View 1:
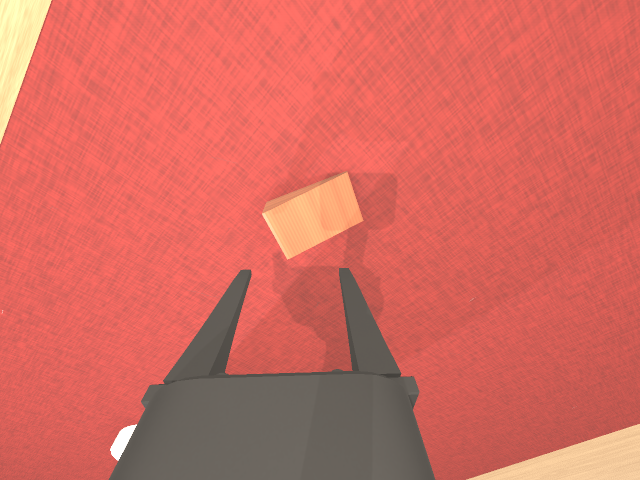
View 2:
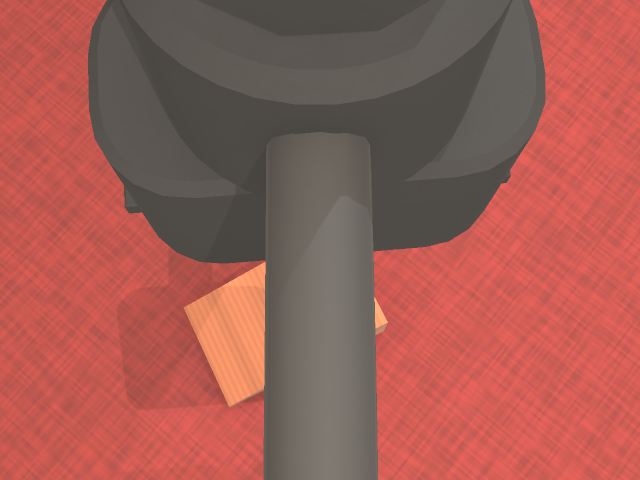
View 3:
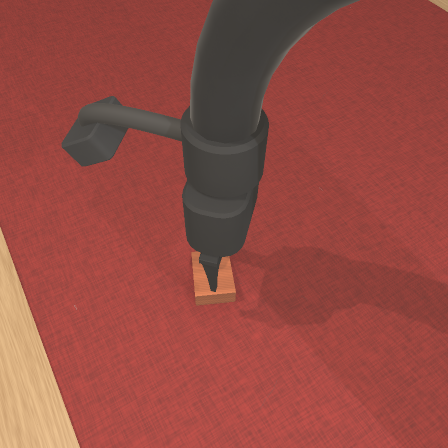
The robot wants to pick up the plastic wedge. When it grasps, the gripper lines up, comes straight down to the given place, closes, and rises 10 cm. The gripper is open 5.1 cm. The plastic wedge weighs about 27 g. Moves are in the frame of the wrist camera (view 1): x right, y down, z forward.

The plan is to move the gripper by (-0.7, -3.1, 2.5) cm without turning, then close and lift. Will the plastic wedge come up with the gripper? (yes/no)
no
